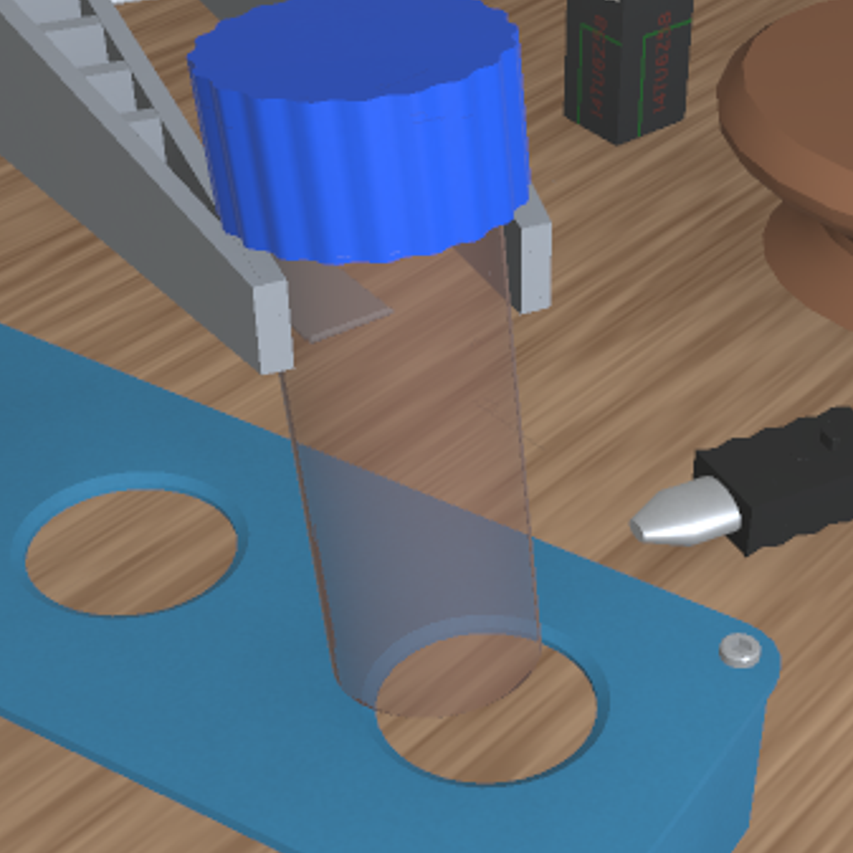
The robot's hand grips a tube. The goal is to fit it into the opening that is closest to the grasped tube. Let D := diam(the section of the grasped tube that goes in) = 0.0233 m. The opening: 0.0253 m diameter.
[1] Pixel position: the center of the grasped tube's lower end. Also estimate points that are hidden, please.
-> [438, 658]
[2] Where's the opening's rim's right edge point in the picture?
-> [597, 695]
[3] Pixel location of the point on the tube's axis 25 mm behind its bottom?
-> [412, 467]
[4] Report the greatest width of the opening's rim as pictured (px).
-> 222 px
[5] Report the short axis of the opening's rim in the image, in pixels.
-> 154 px
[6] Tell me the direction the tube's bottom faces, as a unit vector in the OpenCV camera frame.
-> [0.03, 0.79, 0.61]
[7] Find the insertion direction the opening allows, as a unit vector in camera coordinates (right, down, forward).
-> [-0.07, 0.73, 0.68]
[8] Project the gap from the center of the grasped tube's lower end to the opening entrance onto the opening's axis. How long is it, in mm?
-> 5.6 mm
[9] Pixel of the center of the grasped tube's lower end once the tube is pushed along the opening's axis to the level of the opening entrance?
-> [439, 694]
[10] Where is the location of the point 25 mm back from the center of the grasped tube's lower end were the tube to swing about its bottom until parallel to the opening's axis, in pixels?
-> [433, 480]
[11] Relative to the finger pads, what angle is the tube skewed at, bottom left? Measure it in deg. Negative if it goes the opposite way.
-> -2
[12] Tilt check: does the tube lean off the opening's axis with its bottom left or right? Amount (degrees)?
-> right, 5°
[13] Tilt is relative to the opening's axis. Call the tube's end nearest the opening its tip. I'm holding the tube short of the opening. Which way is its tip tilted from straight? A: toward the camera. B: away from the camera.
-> A
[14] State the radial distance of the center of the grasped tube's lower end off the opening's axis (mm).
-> 5.4 mm
